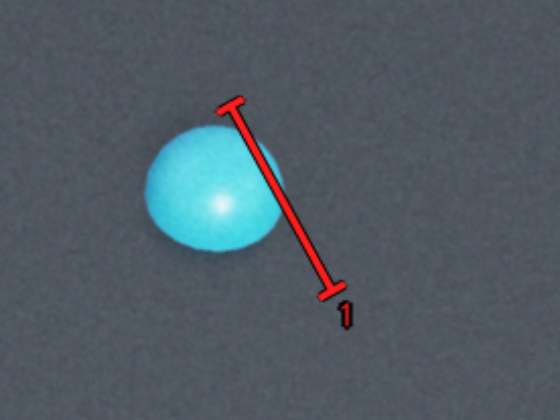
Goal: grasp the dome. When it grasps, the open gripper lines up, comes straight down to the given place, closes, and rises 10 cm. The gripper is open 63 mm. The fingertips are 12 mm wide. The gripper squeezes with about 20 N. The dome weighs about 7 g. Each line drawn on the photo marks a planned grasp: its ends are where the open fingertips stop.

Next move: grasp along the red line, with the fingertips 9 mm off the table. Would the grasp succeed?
No
